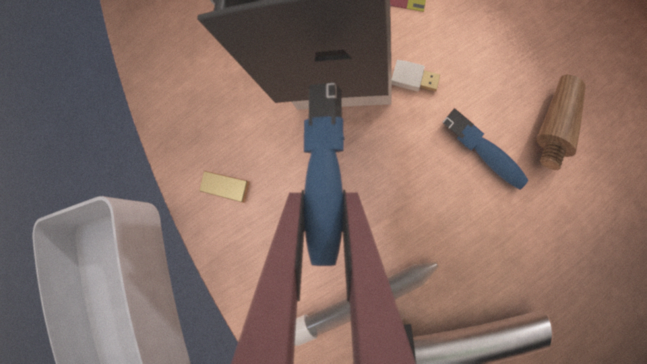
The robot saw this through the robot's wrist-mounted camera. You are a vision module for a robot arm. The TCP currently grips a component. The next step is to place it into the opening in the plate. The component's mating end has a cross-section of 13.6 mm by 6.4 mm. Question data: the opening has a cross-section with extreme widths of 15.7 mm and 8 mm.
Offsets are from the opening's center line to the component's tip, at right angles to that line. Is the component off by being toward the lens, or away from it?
Away from the lens, 4.1 mm.
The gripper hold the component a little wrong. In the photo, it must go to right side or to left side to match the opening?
Right side
